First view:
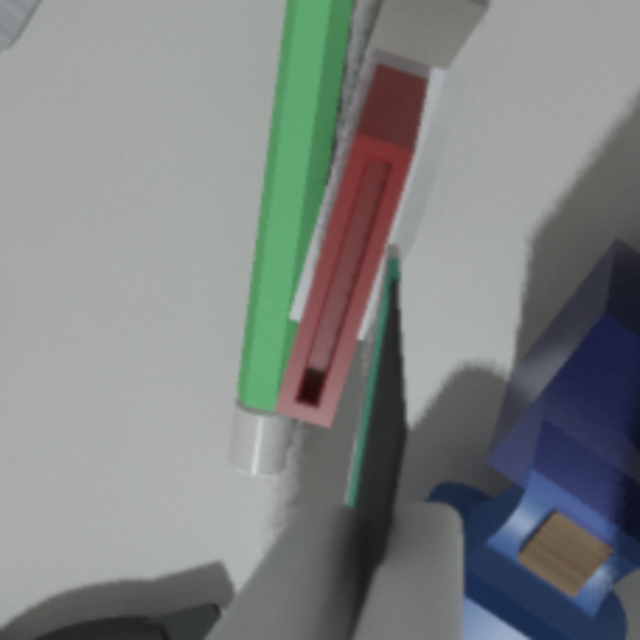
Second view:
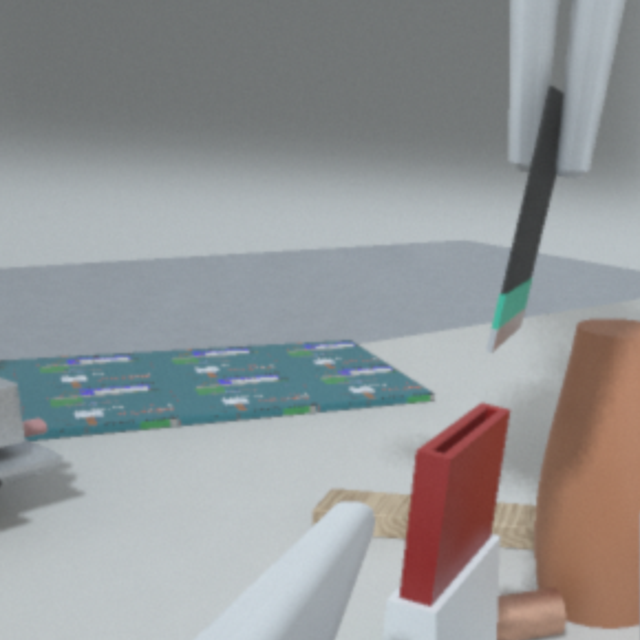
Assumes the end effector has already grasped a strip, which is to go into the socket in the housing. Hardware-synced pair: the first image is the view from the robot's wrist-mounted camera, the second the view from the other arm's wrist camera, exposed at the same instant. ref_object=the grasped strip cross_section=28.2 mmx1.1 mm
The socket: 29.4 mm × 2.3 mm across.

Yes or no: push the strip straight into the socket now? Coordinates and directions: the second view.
No. Swing the strip's back end 4.9° left and 2.1° towards the camera, pivoting on its tip. Twist it 7.2° clockwise, as seen from its back end. Shift the strip 4.6 mm left and 2.3 mm away from the camera. Then slide it straight in.
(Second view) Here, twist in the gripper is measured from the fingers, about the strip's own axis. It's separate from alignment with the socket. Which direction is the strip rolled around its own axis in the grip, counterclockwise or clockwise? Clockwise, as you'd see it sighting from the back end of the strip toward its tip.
clockwise
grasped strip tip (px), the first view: (370, 380)
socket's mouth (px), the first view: (341, 286)
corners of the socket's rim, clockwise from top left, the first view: (369, 157), (390, 164), (316, 406), (296, 400)
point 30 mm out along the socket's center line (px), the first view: (310, 405)
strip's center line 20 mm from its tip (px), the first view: (371, 467)
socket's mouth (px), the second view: (467, 428)
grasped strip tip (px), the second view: (504, 338)
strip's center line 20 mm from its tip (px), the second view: (530, 230)
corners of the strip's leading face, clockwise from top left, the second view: (486, 351), (515, 326), (520, 327), (492, 352)
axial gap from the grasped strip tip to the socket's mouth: 19.2 mm
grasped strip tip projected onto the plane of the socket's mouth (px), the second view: (490, 435)
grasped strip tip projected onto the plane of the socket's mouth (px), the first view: (384, 306)
